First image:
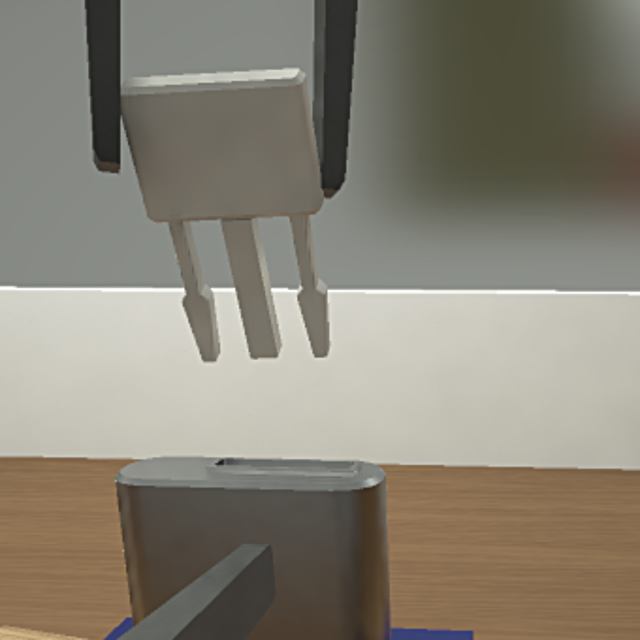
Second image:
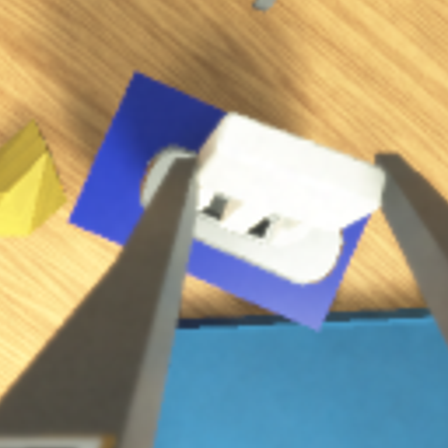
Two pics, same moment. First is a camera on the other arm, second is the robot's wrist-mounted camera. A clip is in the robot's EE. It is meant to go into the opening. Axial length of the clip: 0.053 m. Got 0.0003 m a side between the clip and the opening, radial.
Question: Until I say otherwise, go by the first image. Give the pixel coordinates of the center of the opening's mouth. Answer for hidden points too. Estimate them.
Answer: (284, 463)
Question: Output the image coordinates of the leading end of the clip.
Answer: (266, 353)
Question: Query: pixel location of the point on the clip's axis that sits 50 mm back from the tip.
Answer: (213, 96)
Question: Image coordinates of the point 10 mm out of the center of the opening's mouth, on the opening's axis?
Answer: (281, 416)
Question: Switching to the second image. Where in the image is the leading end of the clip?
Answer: (233, 219)
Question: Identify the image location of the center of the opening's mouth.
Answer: (217, 208)
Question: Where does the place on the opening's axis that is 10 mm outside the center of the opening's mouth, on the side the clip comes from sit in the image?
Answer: (220, 211)
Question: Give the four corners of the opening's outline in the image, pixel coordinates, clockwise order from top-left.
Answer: (172, 175), (272, 220), (263, 240), (163, 196)
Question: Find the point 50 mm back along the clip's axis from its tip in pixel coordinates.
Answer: (300, 163)
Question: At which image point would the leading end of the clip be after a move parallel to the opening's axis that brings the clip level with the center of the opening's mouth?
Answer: (225, 210)
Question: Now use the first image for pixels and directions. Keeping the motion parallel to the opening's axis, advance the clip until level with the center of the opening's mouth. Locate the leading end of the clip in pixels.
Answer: (274, 463)
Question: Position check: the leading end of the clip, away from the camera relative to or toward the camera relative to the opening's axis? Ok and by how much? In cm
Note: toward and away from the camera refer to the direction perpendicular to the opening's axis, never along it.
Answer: Away, 0.05 cm
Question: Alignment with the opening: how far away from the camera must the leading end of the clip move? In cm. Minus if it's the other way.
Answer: -0.05
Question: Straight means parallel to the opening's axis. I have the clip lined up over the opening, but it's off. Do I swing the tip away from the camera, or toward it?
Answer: Toward the camera.
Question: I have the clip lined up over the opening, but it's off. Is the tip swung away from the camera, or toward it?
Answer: Away from the camera.
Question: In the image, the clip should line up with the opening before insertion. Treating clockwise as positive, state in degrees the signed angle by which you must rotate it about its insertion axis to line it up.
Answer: +5°
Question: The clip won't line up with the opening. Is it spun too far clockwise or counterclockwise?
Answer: It's spun 5° too far counterclockwise.
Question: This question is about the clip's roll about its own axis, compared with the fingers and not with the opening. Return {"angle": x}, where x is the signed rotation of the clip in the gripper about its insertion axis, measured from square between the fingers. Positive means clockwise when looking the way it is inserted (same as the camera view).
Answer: {"angle": 17}
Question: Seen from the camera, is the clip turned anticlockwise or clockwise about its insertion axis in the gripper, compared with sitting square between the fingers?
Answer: Clockwise
